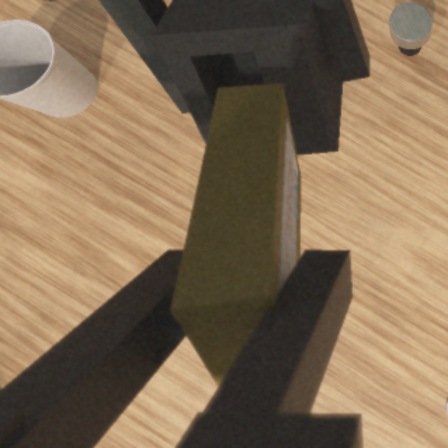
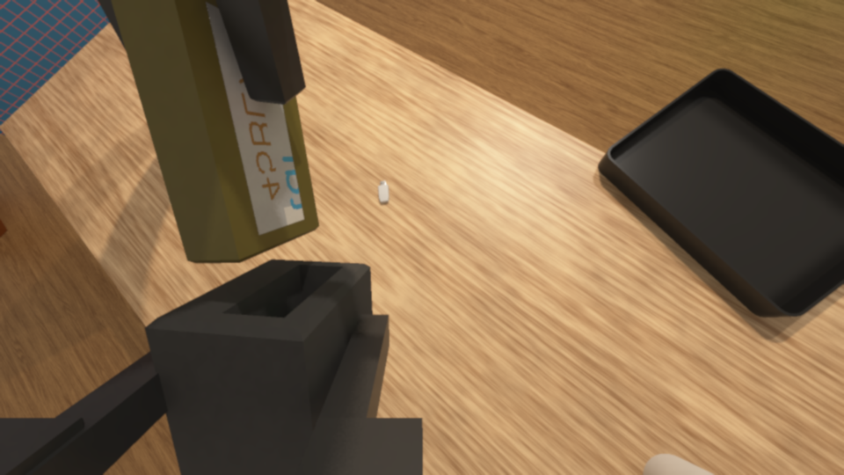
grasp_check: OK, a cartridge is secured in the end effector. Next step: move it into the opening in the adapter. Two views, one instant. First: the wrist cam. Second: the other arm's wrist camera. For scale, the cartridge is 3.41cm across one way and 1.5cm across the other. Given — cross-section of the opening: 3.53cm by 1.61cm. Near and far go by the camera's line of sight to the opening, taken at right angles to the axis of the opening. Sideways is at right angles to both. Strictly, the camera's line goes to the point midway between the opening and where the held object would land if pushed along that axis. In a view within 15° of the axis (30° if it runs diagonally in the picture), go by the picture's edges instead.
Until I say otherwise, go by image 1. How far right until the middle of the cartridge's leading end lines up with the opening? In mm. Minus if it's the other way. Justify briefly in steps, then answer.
Tip at (264, 133), opening at (242, 105)
Gap along the axis ≈ 11.9 mm
Pushed straight in, it lands at (270, 104)
Its miss has a component of 27.2 px right
Scale that way ≈ 3.77 px/mm
Offset = 27.2 / 3.77 = 7.2 mm
Final answer: -7.2
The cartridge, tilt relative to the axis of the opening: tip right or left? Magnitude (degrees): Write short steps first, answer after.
Tip at (264, 133)
50 mm back along its center line: (247, 305)
If it were straight, that would be at (224, 310)
The difference has a component of 21.6 px right
At about 5.44 px/mm, that's 21.6 / 5.44 = 4.0 mm
Its rear end leans asin(4.0 / 50) = 5° that way, so its tip points left
Final answer: 5° left
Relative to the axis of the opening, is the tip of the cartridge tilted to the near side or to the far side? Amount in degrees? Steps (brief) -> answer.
If it were straight, the cartridge would be seen about 45° from end-on
It's seen about 42° from end-on
Its rear end leans 45 - 42 = 3° to the near side, so its tip points to the far side
Final answer: 3° to the far side
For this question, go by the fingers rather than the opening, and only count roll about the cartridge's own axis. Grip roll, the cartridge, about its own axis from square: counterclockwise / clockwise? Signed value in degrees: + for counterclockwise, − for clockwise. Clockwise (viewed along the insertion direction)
-5
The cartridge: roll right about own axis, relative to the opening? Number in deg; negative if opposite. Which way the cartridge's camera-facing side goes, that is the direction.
+5
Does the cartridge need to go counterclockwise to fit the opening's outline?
Yes
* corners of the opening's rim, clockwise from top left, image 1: (189, 56), (253, 51), (286, 146), (232, 151)
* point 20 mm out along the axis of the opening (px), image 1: (227, 156)
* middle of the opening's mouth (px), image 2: (293, 285)
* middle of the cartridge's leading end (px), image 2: (264, 244)
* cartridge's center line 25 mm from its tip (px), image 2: (244, 154)
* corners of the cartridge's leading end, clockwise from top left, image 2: (196, 263), (281, 231), (315, 230), (240, 262)
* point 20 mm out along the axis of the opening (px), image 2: (285, 217)
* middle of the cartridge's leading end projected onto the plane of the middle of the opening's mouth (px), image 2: (270, 283)
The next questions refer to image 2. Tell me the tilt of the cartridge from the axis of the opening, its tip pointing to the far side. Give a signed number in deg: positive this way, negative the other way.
-3
